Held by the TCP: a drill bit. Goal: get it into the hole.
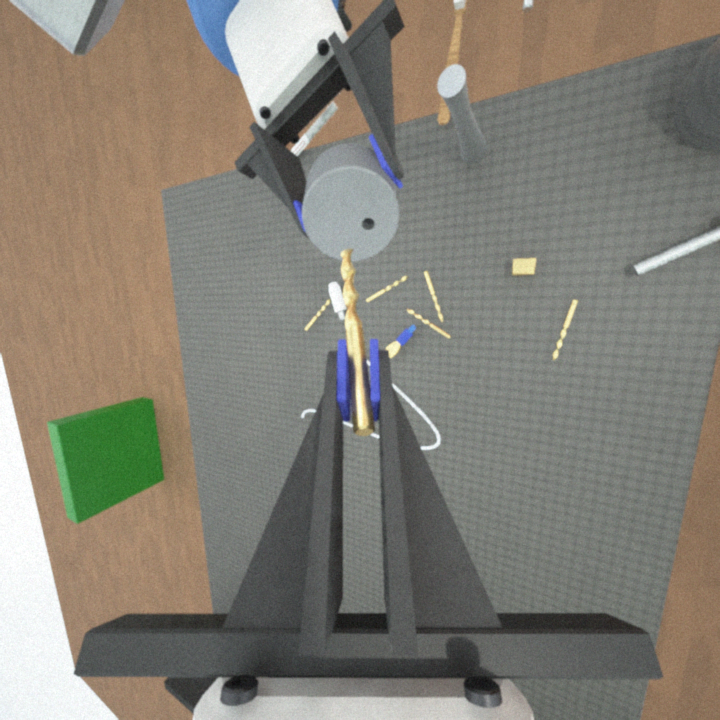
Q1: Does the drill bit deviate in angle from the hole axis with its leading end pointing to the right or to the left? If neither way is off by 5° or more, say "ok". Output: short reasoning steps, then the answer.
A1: Leading end at [347, 252]
50 mm back along its center line: [358, 375]
If it were straight, that would be at [347, 375]
The difference has a component of 11.2 px to the right
At about 4.26 px/mm, that's 11.2 / 4.26 = 2.6 mm
Its rear end leans asin(2.6 / 50) = 3° that way, so its leading end points to the left
Answer: ok
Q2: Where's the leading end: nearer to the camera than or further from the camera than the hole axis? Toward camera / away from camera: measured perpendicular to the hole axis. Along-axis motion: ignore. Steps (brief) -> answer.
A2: Leading end at [347, 252], hole at [368, 224]
Gap along the axis ≈ 25.0 mm
Pushed straight in, it lands at [346, 214]
Its miss has a component of 11.4 px nearer to the camera
Scale that way ≈ 2.5 px/mm
Offset = 11.4 / 2.5 = 4.6 mm
Answer: Nearer
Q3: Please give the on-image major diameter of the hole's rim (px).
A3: 13
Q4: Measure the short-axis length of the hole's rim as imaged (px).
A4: 12
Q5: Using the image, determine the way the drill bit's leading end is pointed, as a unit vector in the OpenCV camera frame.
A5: [-0.08, -0.79, 0.61]
